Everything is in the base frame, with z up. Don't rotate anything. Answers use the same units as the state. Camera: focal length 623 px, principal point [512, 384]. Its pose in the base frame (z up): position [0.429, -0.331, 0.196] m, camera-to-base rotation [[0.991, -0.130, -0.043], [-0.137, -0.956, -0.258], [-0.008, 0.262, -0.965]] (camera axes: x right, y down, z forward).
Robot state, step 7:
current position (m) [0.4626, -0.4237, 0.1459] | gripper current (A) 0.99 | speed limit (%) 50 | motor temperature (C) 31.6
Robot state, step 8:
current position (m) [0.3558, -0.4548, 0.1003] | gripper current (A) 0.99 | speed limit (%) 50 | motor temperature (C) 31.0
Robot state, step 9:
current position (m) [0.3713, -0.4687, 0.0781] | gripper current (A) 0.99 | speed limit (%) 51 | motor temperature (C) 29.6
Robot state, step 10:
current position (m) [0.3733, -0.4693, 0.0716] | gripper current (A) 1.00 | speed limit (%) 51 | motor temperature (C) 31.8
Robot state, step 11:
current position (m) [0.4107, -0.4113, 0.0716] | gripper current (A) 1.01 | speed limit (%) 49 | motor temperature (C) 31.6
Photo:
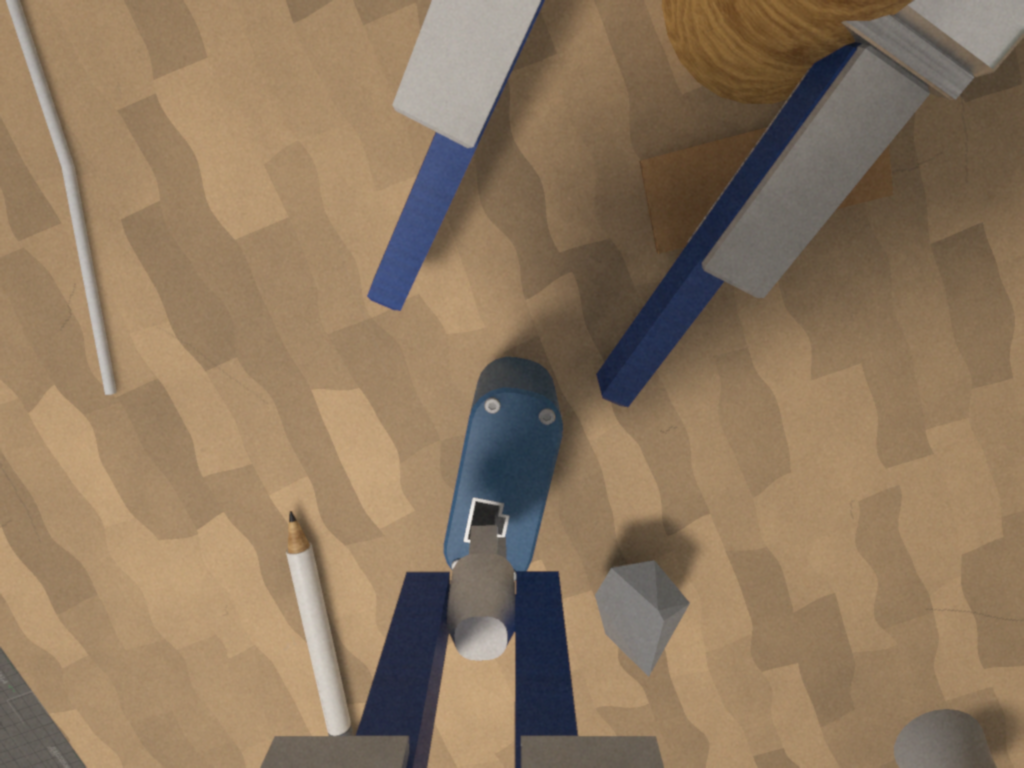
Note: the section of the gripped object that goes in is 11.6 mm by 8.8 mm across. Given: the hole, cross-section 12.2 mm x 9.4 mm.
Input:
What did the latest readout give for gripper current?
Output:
1.01 A
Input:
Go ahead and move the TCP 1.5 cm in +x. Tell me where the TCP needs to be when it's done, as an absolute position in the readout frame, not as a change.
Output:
[0.4257, -0.4113, 0.0716]
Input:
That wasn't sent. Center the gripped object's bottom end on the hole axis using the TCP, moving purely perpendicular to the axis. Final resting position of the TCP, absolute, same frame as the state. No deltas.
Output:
[0.4096, -0.4121, 0.0716]
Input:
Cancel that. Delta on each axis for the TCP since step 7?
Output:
[-0.0519, 0.0124, -0.0743]
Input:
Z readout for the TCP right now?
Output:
0.0716 m
